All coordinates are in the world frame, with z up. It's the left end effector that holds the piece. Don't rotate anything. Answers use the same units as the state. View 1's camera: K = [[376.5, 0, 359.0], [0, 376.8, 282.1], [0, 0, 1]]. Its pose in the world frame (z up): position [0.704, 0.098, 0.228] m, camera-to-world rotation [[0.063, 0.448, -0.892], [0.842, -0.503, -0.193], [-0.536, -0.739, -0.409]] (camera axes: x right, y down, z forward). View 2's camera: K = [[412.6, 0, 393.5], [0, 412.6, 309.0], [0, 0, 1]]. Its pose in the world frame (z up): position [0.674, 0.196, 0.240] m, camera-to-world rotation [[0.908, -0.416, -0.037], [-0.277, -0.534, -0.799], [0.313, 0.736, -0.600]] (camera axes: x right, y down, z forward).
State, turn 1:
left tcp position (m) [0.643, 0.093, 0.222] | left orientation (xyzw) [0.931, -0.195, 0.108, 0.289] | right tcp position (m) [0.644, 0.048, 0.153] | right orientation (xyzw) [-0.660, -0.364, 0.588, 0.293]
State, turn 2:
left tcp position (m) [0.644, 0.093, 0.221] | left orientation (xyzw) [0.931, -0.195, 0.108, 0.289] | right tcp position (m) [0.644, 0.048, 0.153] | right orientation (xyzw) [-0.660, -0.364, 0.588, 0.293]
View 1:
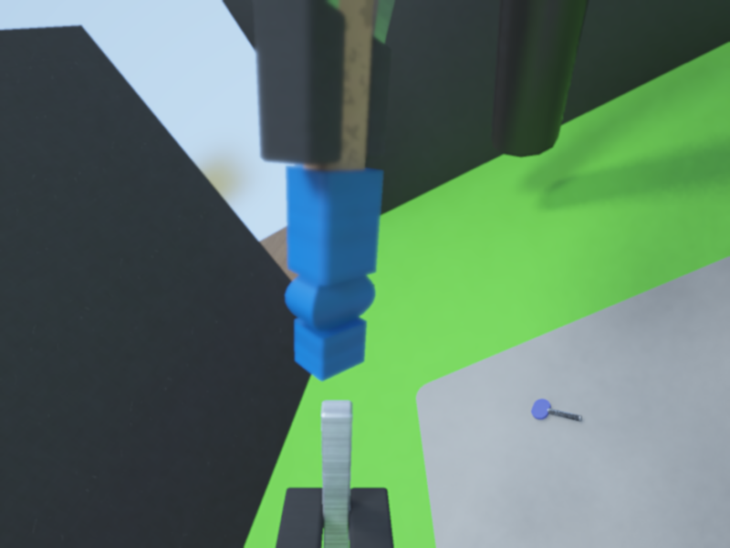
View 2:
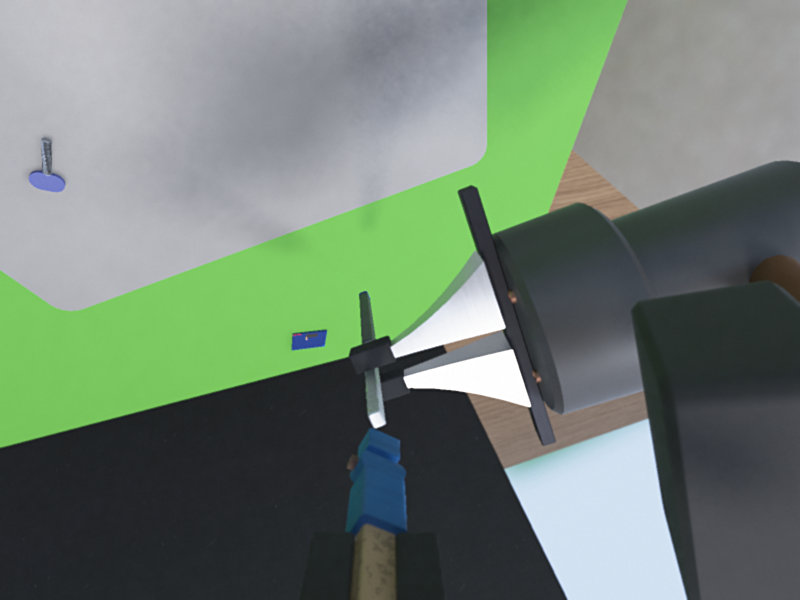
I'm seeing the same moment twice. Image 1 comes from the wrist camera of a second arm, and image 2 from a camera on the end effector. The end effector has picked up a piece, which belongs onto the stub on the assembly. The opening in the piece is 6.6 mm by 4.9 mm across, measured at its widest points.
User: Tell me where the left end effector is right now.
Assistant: [0.644, 0.093, 0.221]
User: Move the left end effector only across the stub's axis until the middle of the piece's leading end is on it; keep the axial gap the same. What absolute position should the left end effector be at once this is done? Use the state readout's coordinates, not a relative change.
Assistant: [0.645, 0.094, 0.220]
